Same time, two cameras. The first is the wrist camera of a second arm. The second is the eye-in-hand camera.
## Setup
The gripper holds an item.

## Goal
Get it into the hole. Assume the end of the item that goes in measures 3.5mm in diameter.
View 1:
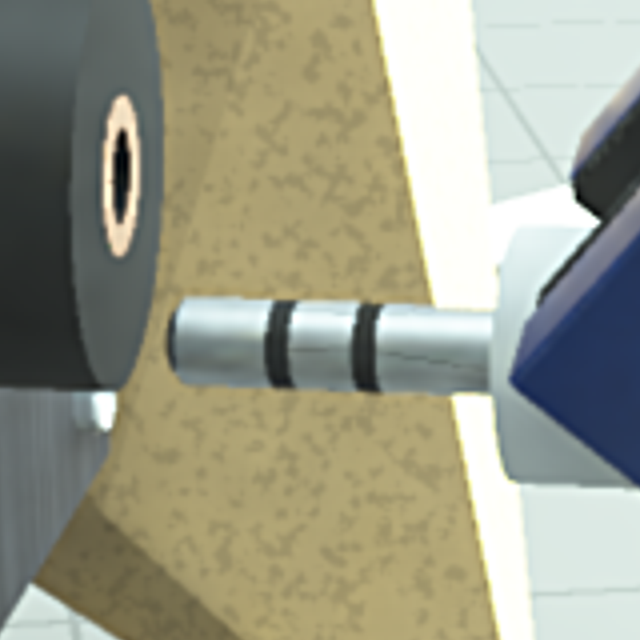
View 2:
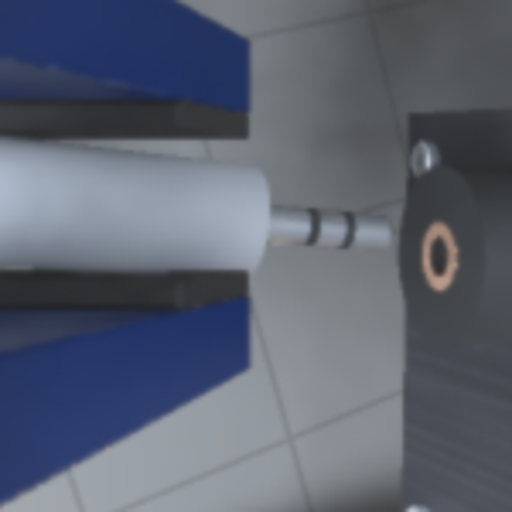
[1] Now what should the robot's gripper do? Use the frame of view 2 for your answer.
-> Swing the item's tail end 5 deg toward the bottom of the picture and 3 deg further from the camera, pivoting on its tip. Move the item 2.3 mm toward the bottom of the picture and 6.0 mm nearer to the camera. Then push it straight in.
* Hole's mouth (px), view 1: [120, 176]
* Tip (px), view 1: [175, 340]
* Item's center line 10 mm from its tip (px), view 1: [418, 349]
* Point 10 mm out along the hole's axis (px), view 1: [369, 187]
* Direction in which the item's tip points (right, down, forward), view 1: [-0.98, -0.06, 0.20]
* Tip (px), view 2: [387, 233]
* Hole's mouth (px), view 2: [439, 256]
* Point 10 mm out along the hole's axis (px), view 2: [337, 259]
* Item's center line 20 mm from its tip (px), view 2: [177, 216]
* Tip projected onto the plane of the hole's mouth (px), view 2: [409, 233]
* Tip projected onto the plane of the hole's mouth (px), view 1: [116, 337]
